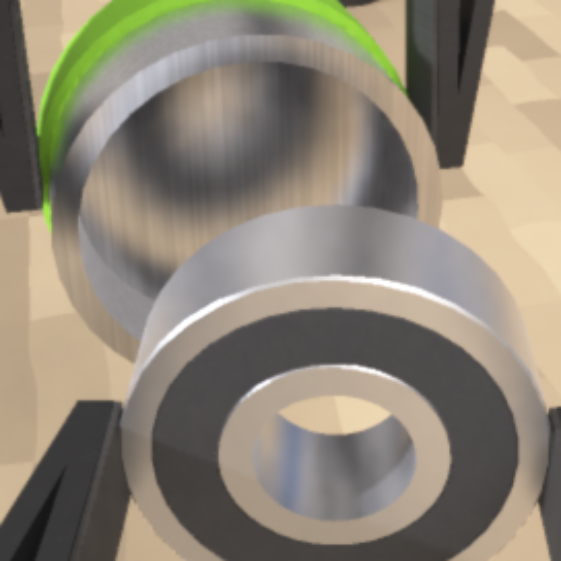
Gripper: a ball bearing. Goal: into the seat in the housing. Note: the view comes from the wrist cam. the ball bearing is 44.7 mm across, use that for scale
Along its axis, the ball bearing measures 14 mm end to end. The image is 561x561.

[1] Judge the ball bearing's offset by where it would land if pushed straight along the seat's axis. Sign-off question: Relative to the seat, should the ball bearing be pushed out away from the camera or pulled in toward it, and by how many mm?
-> In toward the camera, 7.3 mm
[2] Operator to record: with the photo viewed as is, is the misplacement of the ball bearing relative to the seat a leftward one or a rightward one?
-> Rightward
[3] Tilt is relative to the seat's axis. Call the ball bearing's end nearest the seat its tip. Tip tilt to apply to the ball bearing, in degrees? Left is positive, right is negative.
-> +14°
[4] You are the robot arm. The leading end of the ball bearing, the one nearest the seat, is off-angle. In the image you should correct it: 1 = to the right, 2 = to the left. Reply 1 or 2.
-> 2
